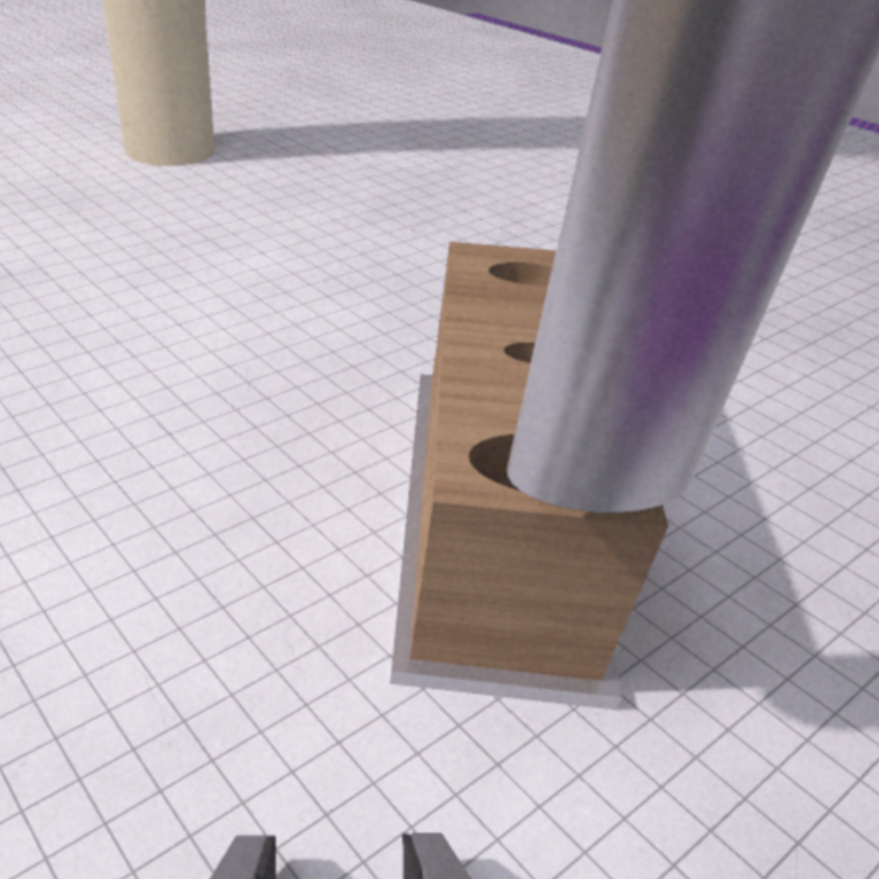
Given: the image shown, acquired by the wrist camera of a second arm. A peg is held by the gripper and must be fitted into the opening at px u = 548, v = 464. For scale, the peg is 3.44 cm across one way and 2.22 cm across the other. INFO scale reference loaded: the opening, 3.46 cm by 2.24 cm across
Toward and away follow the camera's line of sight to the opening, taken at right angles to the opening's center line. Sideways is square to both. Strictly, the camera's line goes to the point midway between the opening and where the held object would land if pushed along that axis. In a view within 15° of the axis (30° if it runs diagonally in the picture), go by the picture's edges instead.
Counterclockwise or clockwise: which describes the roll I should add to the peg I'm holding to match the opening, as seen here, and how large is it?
Clockwise, 14°.

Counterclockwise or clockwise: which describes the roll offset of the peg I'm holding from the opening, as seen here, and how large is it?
Counterclockwise, 14°.

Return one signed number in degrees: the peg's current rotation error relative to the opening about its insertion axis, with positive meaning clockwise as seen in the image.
-14

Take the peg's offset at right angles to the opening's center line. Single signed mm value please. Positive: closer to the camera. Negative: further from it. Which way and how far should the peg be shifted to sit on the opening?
-20

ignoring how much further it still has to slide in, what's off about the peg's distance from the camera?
it's too close

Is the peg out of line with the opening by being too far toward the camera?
Yes

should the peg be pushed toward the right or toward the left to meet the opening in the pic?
toward the left

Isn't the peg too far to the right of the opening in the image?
Yes
